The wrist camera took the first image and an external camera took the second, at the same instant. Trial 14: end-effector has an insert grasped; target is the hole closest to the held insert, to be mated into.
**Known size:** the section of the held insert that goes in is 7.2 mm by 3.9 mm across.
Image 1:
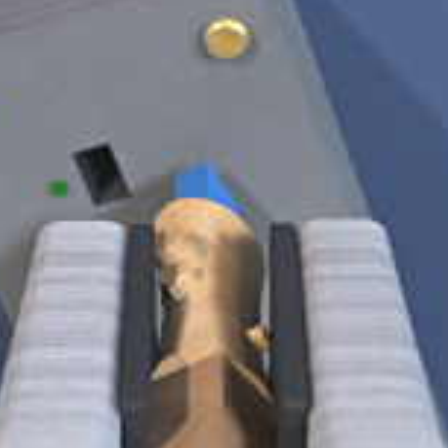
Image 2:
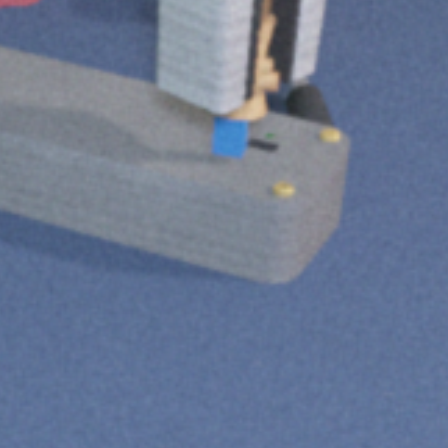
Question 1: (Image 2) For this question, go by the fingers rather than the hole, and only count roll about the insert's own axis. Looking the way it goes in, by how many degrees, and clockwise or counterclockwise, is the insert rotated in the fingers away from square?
It's rotated 28° counterclockwise away from square.
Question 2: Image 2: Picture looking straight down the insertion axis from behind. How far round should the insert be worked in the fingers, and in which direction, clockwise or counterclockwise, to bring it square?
28° clockwise
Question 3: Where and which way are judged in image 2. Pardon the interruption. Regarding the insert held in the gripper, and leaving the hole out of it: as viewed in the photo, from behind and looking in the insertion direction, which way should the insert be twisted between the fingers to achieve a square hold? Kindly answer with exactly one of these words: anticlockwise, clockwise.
clockwise
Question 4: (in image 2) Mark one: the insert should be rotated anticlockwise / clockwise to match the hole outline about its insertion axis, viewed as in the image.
clockwise
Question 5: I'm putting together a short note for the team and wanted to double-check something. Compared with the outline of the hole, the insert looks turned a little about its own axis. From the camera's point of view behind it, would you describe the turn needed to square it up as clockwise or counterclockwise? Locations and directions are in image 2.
Clockwise
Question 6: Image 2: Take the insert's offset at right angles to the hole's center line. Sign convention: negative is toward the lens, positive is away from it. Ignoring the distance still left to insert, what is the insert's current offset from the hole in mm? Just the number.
-8.7
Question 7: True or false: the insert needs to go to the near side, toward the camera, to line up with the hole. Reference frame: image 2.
False
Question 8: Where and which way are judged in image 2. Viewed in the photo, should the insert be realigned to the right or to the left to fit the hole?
Right
